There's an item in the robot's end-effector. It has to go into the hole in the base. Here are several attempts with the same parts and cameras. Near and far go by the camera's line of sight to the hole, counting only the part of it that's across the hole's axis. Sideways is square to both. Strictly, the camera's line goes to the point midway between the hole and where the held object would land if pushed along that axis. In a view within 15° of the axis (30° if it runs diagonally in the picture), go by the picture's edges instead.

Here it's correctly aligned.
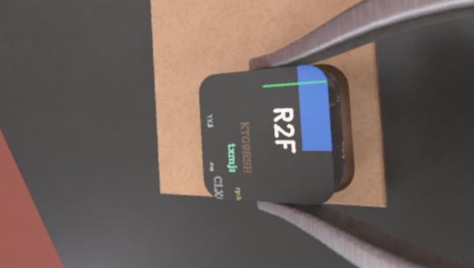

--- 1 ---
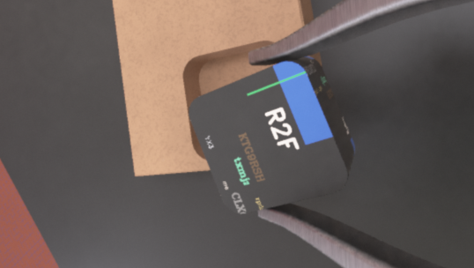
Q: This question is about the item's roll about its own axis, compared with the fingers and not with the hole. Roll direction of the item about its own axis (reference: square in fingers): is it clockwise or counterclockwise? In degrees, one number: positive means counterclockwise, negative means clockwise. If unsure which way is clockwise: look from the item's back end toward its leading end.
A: +17

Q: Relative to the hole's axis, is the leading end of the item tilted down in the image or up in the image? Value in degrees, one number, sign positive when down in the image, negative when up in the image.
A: -9
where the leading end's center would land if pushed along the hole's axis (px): [288, 121]

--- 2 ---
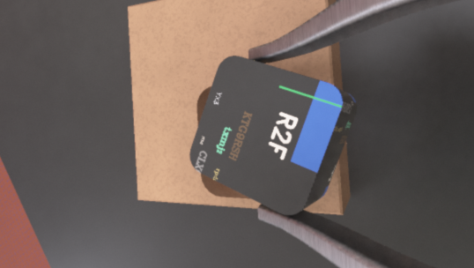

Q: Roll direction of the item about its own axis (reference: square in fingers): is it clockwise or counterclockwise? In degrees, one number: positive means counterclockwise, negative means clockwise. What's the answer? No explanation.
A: -22

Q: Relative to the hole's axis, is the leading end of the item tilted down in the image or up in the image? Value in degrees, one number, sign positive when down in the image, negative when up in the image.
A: +5

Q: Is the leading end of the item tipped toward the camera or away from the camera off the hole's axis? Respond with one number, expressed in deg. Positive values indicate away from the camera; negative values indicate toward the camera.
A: -2
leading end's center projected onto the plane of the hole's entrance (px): [288, 130]

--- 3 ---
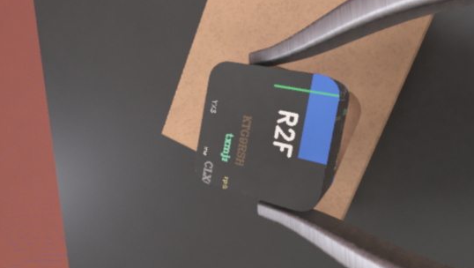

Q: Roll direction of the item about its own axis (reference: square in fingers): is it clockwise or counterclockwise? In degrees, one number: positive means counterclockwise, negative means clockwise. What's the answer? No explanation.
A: -14

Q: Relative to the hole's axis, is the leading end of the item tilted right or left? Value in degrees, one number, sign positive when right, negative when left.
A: 0

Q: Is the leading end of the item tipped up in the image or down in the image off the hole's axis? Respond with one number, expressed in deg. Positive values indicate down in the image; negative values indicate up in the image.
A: 0
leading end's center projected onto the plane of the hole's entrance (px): [294, 125]

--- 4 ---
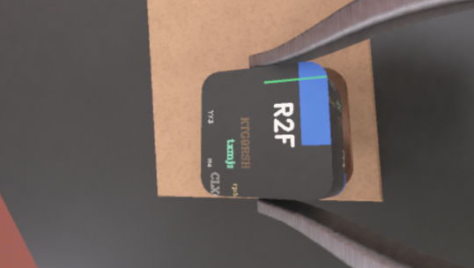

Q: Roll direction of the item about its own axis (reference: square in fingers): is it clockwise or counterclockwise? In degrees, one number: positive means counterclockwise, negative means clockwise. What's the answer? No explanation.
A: +1

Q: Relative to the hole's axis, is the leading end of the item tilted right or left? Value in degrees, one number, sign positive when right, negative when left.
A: +8

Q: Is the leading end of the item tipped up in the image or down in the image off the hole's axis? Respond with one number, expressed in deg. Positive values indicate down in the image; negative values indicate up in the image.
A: +10
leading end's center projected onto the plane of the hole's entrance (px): [286, 137]

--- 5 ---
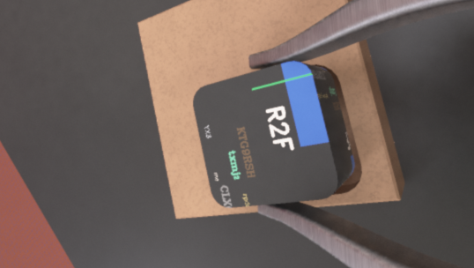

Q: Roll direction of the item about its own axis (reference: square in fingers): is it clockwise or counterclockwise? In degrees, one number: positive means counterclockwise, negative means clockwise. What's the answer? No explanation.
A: +10

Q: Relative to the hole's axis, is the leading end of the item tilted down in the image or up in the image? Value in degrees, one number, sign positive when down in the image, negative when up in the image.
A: 0

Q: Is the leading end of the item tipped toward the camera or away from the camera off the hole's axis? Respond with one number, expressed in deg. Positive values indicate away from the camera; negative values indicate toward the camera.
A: 0
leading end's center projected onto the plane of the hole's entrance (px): [287, 130]

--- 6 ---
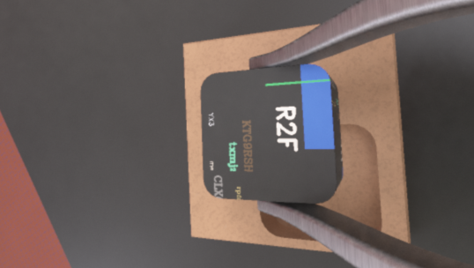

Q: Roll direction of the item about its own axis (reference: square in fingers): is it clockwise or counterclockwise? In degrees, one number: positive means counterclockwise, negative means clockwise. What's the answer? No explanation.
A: 0

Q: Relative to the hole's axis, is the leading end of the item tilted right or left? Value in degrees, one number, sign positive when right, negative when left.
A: -1

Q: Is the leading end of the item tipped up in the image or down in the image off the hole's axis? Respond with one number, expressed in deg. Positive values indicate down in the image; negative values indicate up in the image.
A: +2
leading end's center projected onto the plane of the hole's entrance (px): [292, 130]

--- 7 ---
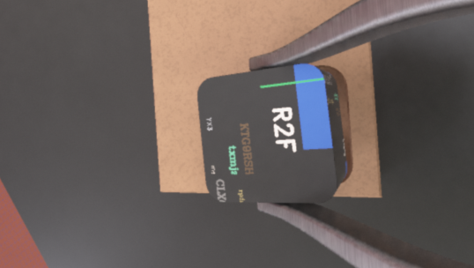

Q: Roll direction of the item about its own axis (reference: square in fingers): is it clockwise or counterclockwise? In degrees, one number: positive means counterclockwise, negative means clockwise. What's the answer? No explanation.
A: +3

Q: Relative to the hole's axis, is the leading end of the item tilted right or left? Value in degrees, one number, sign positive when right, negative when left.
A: +7

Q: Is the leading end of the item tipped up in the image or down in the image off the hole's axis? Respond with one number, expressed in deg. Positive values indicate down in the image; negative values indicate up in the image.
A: +1
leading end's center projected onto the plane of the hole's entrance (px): [286, 127]
